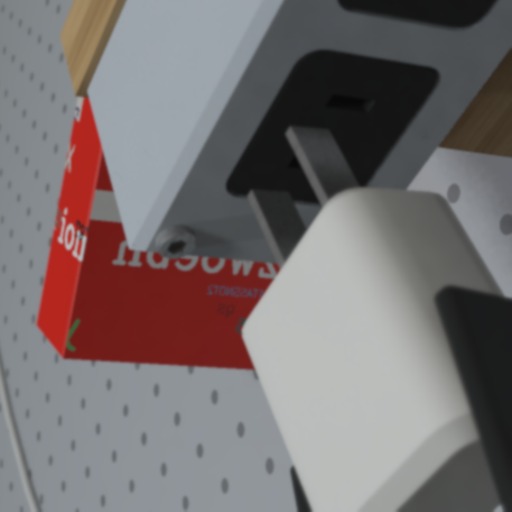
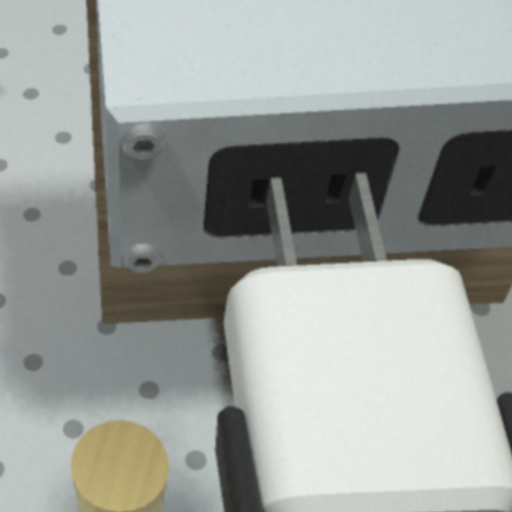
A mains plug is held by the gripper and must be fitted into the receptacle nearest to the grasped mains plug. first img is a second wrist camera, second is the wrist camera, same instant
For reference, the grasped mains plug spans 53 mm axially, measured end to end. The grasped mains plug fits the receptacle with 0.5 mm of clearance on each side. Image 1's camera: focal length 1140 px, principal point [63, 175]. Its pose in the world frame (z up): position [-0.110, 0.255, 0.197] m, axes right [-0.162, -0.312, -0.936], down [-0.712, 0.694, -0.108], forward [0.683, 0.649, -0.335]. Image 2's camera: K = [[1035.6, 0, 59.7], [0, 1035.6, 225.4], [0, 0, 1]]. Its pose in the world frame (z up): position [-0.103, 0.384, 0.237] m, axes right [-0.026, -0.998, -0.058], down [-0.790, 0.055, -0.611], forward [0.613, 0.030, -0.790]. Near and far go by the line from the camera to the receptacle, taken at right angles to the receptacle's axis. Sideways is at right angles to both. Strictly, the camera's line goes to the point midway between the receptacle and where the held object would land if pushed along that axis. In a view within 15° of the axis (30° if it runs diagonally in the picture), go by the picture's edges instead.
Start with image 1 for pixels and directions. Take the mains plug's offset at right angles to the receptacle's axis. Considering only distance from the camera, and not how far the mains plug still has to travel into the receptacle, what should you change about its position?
Move it farther from the camera
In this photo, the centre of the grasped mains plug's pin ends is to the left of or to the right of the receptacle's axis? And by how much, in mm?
left, 7 mm
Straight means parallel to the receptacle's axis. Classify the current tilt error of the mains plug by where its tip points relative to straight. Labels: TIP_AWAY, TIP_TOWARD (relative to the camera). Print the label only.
TIP_TOWARD
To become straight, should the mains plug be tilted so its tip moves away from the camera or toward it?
It should be tilted so its tip moves away from the camera.
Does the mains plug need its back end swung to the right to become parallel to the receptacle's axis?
no
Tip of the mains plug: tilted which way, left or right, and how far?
3° to the left
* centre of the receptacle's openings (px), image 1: [330, 134]
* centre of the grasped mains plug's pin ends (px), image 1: [286, 161]
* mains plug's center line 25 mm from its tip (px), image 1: [354, 300]
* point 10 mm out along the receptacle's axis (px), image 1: [352, 182]
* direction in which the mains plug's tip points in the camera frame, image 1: [-0.22, -0.72, 0.66]
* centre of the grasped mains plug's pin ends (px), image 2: [314, 186]
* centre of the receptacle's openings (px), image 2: [297, 191]
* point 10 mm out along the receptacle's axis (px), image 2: [307, 239]
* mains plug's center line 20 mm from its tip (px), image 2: [338, 299]
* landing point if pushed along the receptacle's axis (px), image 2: [306, 149]
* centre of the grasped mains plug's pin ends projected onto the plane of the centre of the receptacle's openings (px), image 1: [270, 125]
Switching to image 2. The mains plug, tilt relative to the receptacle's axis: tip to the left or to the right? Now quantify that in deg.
right, 1 degree
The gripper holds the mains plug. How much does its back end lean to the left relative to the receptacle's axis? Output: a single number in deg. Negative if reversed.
1
